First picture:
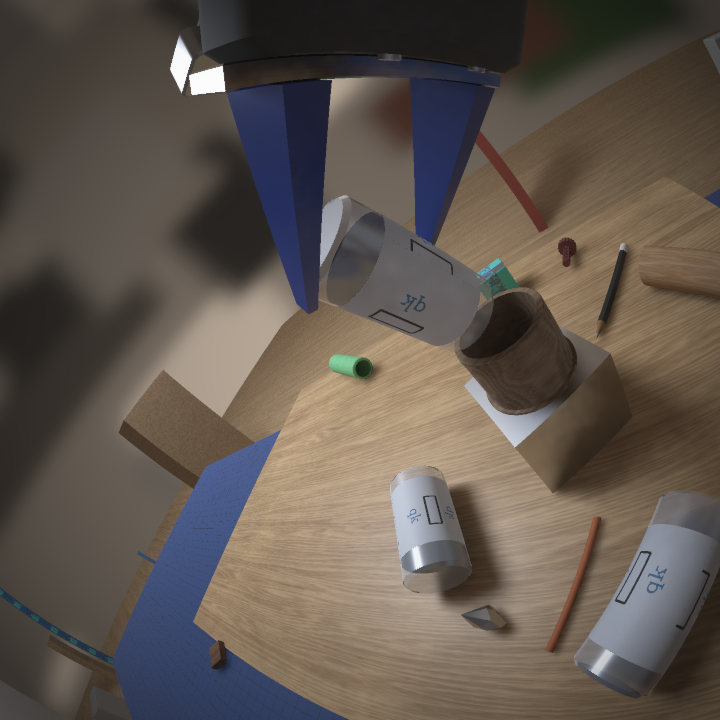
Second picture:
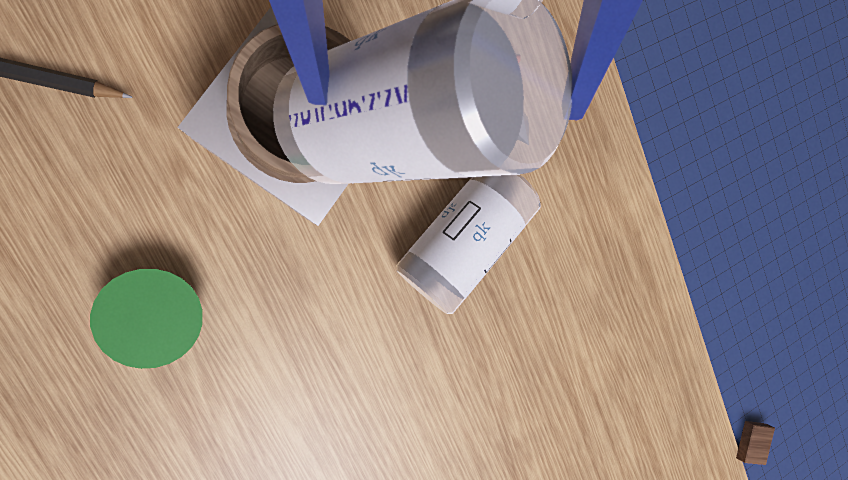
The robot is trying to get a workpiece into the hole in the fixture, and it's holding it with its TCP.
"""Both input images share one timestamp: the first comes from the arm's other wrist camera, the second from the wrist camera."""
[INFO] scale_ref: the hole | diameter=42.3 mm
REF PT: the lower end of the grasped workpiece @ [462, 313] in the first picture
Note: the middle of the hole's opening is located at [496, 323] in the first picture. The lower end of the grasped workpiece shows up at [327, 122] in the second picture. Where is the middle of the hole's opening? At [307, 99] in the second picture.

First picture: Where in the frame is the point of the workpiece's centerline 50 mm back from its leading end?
[373, 267]
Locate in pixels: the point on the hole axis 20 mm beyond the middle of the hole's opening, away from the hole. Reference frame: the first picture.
[472, 291]
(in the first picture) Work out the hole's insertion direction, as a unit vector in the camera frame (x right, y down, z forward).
[0.69, 0.64, 0.35]
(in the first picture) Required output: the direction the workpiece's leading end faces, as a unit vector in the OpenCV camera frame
[0.82, 0.26, 0.50]
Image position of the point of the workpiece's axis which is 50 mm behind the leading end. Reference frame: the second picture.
[442, 97]
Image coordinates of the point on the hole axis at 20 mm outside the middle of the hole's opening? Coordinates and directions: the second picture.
[313, 87]
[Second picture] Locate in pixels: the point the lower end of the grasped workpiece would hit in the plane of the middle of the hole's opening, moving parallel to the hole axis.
[322, 127]
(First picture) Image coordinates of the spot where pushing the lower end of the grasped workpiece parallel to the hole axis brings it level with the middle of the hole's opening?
[478, 333]
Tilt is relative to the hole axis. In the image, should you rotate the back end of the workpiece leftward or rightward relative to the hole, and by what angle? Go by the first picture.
Rightward, 15.8°
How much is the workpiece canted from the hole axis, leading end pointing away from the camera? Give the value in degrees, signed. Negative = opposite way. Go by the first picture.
19.3
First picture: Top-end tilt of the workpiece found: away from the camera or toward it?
The top end is tilted 19.3° toward the camera.
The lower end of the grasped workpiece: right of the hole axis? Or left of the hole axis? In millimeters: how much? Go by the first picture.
left, 9.5 mm
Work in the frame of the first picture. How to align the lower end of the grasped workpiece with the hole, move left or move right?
right
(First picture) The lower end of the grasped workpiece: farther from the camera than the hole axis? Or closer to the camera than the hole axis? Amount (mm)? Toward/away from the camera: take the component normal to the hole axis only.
farther, 2.7 mm
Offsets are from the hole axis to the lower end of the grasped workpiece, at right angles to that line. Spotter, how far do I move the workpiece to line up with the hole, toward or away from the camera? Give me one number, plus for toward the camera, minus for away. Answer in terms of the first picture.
+2.7 mm
